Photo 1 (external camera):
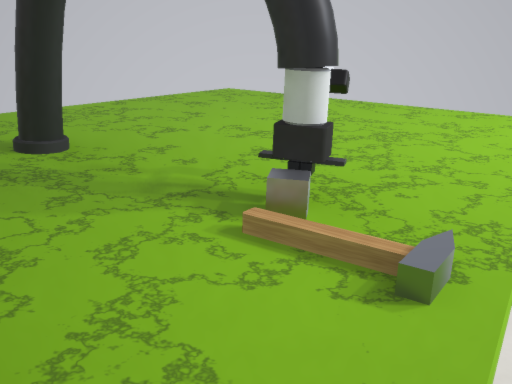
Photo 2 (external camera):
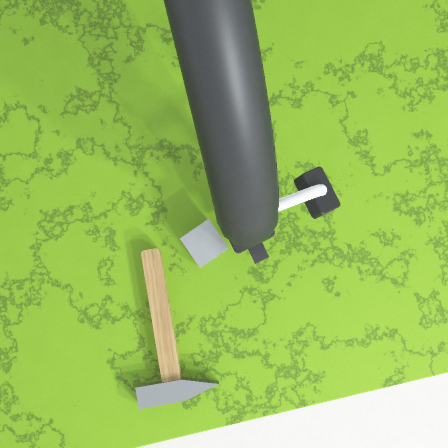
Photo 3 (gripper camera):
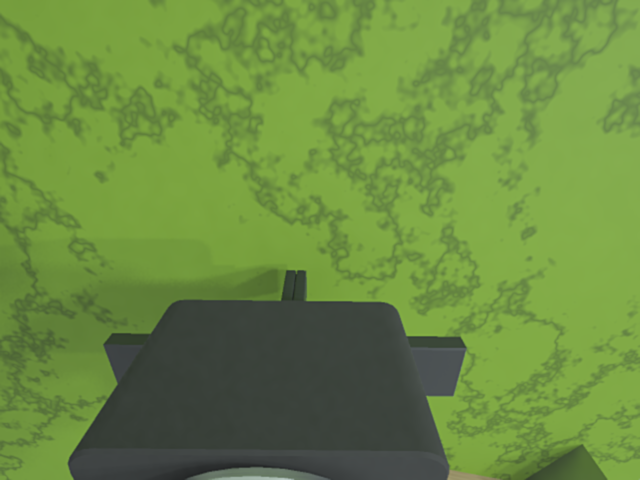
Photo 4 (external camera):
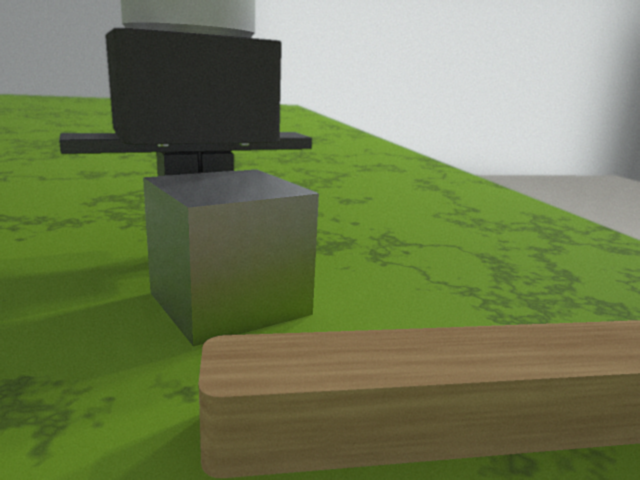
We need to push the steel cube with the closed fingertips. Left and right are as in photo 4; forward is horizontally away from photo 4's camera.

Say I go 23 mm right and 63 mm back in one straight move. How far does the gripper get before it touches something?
About 22 mm
